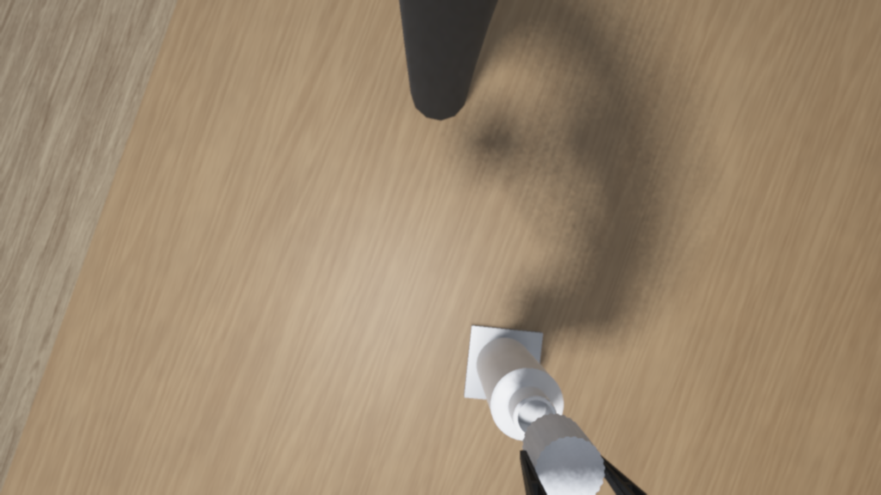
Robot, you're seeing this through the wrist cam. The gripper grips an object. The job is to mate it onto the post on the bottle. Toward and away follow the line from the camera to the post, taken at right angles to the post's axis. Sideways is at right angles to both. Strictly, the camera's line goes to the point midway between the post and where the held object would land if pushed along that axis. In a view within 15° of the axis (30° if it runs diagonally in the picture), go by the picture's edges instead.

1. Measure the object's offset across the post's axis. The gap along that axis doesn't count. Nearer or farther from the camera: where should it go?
farther
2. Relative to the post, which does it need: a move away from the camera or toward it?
away
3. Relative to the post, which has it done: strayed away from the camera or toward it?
toward
